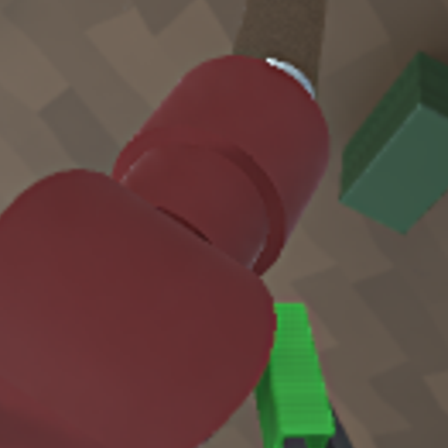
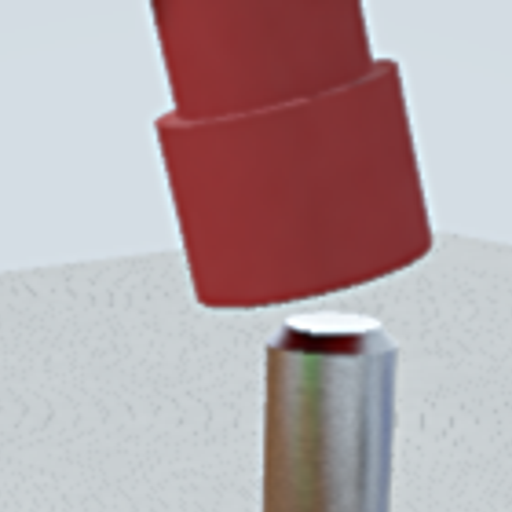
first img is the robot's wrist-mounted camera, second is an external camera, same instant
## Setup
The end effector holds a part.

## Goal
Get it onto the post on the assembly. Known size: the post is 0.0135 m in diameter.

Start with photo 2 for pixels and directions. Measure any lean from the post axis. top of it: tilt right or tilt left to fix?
right

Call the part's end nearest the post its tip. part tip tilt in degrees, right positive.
14

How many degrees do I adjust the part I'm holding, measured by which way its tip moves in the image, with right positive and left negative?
-14°

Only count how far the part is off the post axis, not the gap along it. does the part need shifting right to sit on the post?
yes

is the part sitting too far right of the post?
no

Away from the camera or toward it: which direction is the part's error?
Toward the camera.
